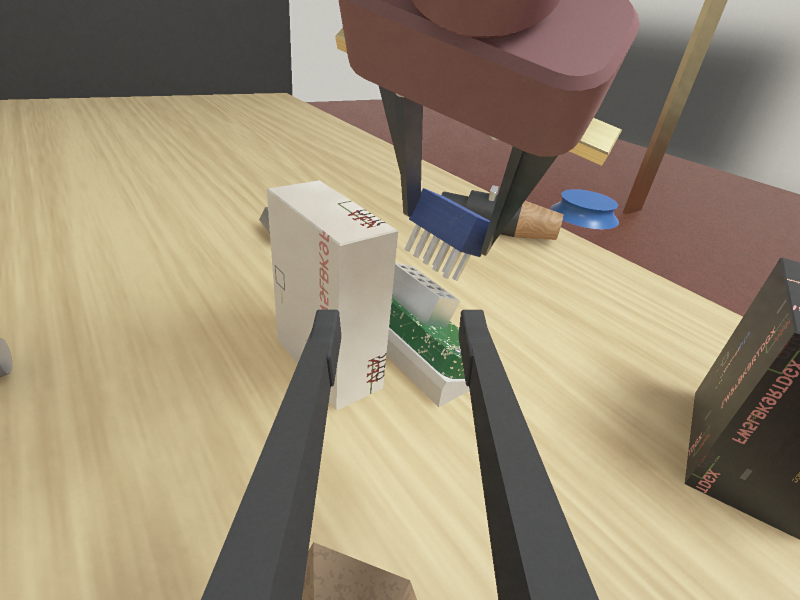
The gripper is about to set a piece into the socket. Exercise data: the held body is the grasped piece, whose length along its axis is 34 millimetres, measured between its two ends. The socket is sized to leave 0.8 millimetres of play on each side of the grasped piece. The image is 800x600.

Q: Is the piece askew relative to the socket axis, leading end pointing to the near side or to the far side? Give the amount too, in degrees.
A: 0°
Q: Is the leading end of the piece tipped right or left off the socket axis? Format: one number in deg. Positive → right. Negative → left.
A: 0
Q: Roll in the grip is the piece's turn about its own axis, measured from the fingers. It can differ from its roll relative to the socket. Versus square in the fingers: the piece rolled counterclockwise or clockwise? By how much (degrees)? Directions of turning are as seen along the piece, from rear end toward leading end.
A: 29° clockwise
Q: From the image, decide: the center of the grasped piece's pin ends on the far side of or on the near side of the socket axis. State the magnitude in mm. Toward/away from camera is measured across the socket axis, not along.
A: Can't tell exactly from this view: probably between 11 mm to the near side and 0 mm. A closer look or another angle would help.
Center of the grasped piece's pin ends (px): (430,264)
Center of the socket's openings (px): (425,280)
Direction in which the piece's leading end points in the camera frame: [-0.41, 0.86, 0.28]
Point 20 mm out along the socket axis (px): (441,248)
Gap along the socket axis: 10 mm
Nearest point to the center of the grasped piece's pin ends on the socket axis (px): (433,264)
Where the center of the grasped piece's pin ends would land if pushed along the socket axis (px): (421,281)
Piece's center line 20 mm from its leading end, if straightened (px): (446,230)
